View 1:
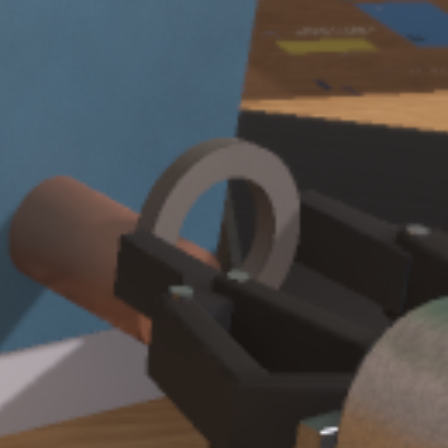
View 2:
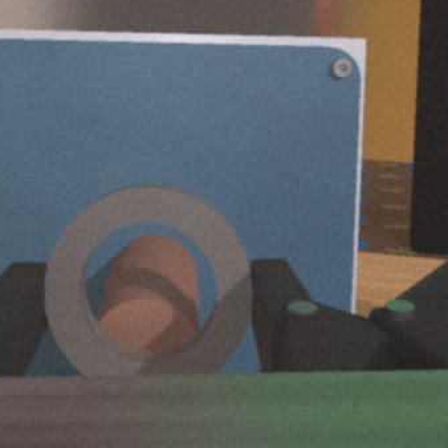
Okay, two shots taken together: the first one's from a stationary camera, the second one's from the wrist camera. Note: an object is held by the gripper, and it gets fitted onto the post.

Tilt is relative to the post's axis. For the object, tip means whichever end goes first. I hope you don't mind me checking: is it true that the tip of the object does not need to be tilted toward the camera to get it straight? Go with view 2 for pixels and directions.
No
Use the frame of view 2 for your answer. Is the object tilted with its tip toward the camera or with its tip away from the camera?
It's tilted 5° with its tip away from the camera.
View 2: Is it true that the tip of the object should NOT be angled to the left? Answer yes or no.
no
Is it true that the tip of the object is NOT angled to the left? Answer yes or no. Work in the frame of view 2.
yes
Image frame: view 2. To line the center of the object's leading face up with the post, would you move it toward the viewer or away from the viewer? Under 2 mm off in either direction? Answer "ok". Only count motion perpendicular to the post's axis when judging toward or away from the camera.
Away
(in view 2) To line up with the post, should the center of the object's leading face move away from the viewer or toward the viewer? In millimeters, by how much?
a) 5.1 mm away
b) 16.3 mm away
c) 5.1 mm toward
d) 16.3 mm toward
b
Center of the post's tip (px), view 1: [181, 300]
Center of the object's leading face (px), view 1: [207, 233]
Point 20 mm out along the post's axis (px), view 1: [244, 336]
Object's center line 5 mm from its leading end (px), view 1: [223, 240]
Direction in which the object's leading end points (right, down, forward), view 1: [-0.59, -0.42, 0.69]
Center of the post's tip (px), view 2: [144, 353]
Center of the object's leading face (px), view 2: [151, 284]
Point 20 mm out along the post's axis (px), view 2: [138, 405]
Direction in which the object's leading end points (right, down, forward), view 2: [0.04, 0.03, 1.00]
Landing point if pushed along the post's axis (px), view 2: [151, 277]
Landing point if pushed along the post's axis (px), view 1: [196, 227]
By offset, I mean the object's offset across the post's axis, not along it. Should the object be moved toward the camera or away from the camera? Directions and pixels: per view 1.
away from the camera
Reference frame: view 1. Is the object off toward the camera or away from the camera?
toward the camera
